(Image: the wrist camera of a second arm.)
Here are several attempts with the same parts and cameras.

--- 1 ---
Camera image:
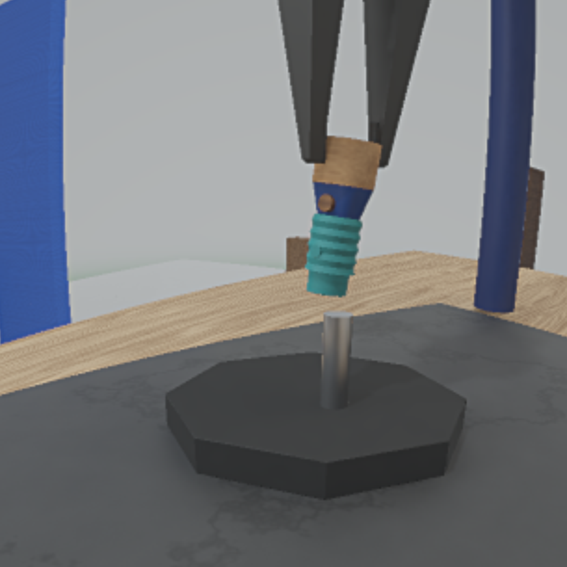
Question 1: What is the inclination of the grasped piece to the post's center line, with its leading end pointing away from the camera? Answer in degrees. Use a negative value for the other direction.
-2
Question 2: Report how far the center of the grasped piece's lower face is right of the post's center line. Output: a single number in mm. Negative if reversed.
-6
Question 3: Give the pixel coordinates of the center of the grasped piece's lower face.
(326,292)

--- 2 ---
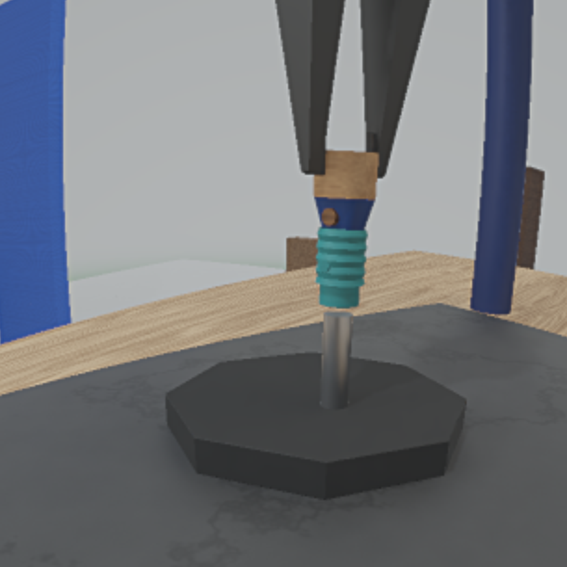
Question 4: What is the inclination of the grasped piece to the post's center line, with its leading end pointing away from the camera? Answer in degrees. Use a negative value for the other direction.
0
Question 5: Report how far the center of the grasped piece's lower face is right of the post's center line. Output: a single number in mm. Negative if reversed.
0
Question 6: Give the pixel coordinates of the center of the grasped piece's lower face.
(339,304)

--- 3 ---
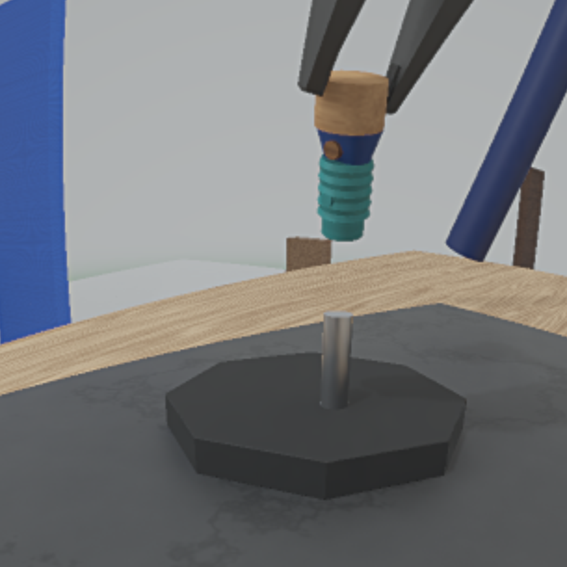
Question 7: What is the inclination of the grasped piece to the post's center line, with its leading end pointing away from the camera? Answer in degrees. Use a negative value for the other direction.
+21
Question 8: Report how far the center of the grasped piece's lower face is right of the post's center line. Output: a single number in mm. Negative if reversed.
0
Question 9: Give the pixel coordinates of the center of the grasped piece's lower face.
(342,233)

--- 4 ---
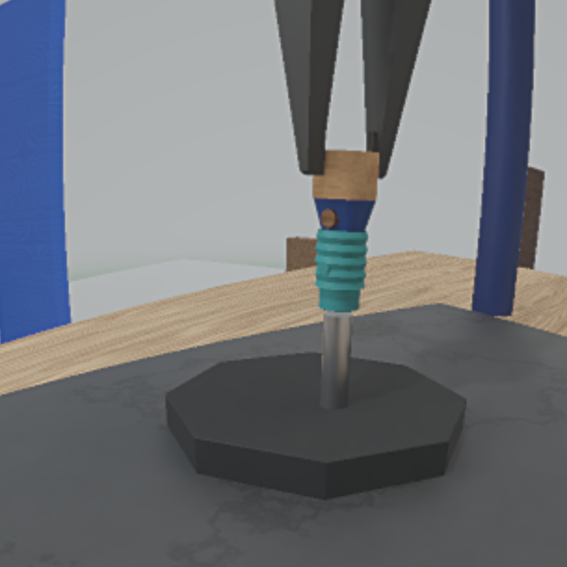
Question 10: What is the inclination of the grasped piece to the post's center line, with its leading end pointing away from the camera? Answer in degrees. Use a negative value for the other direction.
0
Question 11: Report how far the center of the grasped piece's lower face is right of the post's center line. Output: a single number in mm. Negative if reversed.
0
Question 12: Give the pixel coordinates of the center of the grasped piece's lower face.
(338,307)

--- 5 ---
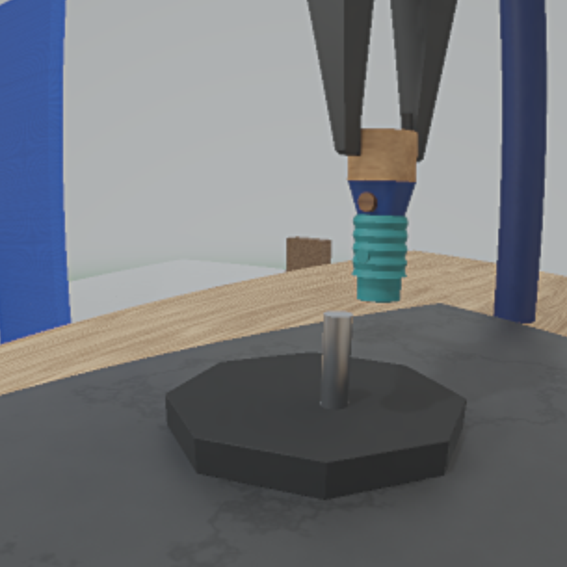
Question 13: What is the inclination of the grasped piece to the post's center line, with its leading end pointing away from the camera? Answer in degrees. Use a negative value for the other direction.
-2
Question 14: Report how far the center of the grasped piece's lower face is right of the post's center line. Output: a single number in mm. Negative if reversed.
+17
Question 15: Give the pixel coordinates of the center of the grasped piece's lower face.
(378,299)

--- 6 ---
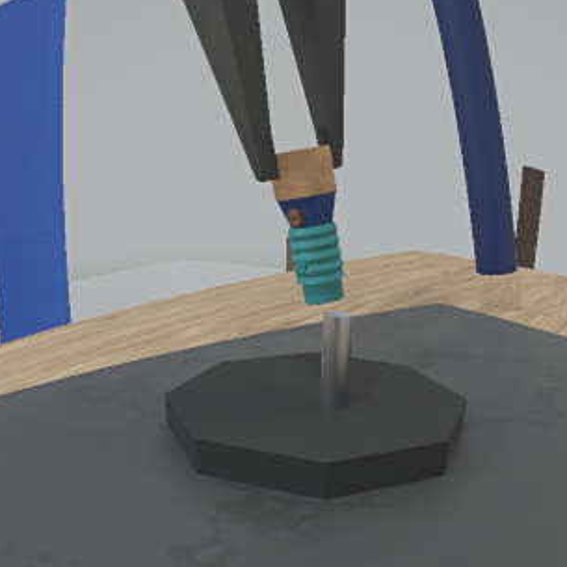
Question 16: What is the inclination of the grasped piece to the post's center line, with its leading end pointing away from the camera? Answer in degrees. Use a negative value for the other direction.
+1
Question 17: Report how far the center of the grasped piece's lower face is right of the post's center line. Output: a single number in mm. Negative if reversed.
-7
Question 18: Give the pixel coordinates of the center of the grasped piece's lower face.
(324,299)

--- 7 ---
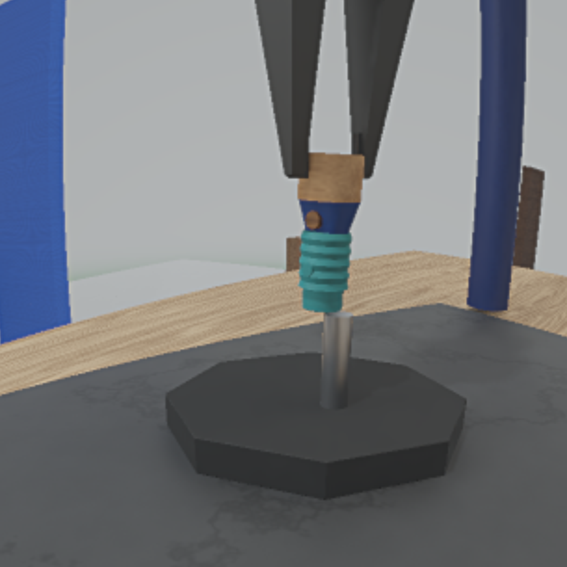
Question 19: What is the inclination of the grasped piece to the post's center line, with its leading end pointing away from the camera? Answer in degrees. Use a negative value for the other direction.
+1
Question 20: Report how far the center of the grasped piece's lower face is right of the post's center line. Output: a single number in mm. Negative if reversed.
-8
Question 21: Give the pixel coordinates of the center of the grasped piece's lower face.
(321,308)

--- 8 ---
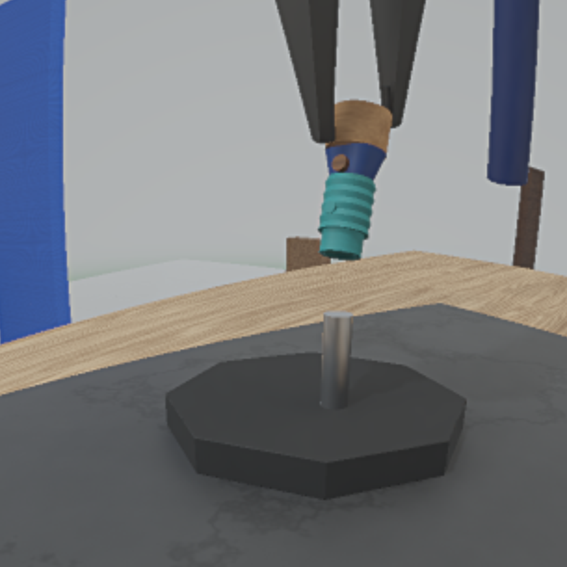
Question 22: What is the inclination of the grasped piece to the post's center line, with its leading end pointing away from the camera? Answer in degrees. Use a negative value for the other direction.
-20
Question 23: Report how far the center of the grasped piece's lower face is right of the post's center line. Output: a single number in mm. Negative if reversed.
-1
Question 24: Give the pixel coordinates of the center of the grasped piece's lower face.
(340,255)
